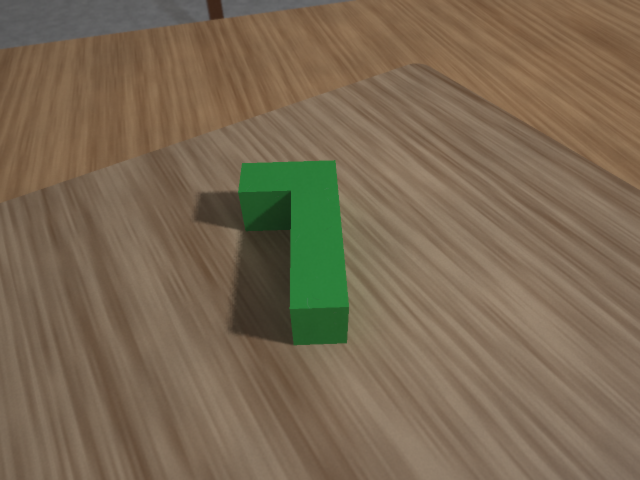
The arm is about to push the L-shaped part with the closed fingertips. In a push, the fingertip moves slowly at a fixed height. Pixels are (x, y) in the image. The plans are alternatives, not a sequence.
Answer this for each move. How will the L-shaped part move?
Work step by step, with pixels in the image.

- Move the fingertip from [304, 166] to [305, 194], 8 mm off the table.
Center of mass: [305, 232]
The line of the push goes through the center of mass.
That leaves almost no lever to turn it.
Answer: It slides along with almost no turn.

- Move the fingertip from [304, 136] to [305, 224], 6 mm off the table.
Center of mass: [305, 232]
The line of the push goes through the center of mass.
That leaves almost no lever to turn it.
Answer: It slides along with almost no turn.
